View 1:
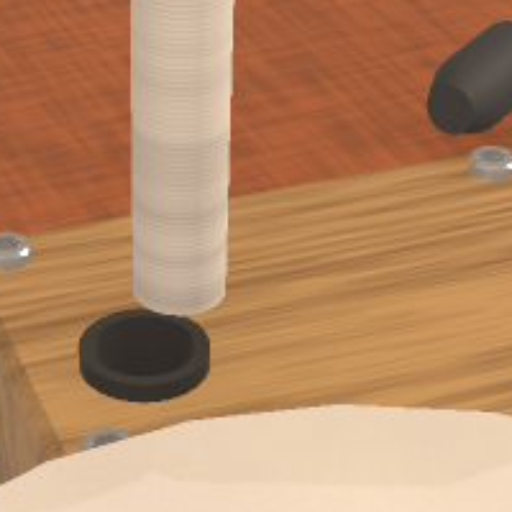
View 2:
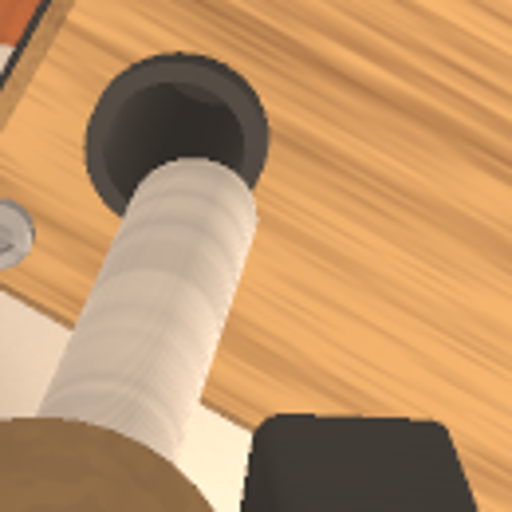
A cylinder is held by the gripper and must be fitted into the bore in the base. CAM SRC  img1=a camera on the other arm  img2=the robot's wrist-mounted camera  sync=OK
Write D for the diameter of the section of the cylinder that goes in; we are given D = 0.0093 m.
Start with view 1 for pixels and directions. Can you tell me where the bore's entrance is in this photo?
(144, 345)
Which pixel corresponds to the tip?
(179, 288)
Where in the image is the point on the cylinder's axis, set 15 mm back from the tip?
(180, 156)
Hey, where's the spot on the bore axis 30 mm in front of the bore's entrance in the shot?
(140, 77)
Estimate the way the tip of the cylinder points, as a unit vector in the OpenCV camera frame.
[-0.02, 0.72, 0.69]
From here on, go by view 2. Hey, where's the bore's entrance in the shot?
(173, 150)
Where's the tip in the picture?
(192, 218)
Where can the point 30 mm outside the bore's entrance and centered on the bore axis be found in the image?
(99, 319)
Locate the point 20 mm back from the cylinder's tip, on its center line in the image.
(145, 339)
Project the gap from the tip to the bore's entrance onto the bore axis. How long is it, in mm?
6.8 mm
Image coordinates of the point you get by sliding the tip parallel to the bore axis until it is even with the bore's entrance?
(206, 183)
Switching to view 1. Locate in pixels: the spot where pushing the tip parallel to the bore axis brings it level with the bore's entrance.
(179, 344)
